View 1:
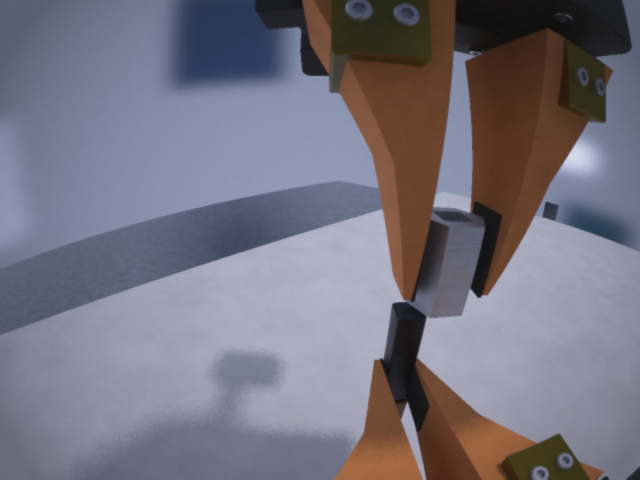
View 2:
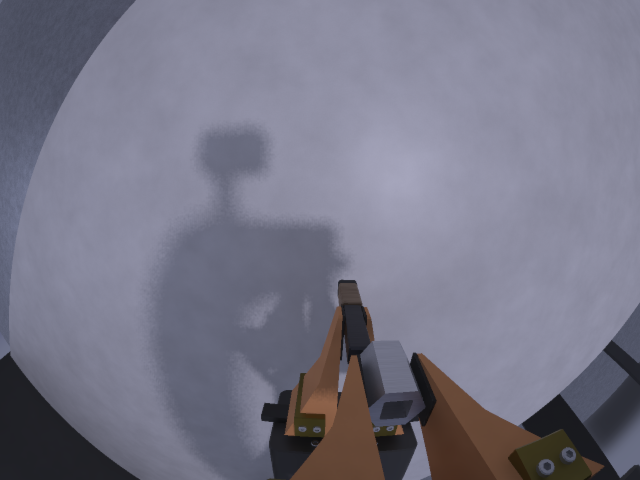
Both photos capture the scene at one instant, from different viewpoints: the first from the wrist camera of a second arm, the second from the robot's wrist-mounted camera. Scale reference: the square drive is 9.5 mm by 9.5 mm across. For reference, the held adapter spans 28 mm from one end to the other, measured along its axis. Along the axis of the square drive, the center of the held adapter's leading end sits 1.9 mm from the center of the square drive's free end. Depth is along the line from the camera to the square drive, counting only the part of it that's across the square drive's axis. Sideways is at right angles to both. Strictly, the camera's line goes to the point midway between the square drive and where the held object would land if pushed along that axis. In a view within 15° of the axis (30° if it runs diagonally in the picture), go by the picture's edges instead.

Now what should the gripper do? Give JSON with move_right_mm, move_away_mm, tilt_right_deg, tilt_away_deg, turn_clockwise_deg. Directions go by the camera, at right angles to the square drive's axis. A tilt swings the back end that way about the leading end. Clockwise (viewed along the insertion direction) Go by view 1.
{"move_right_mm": -8.0, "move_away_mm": -4.4, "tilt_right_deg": -2, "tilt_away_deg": 3, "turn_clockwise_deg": 0}
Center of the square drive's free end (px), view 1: [409, 307]
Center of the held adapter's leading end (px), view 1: [435, 300]
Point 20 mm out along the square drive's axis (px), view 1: [418, 247]
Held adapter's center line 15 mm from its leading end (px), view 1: [445, 258]
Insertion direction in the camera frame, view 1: [0.00, 0.94, 0.33]
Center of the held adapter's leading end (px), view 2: [382, 357]
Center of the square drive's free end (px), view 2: [359, 357]
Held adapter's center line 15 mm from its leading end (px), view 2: [389, 383]
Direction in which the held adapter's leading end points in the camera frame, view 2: [0.01, -0.29, 0.96]
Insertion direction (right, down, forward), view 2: [0.01, -0.23, 0.97]
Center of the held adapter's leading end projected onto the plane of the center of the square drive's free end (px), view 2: [381, 355]
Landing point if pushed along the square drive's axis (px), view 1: [434, 305]
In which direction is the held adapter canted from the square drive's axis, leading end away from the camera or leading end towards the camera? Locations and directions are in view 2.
Towards
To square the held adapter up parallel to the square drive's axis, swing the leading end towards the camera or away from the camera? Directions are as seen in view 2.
Away
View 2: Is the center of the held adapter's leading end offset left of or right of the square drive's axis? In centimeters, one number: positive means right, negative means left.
0.9
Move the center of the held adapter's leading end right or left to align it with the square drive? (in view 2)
Left
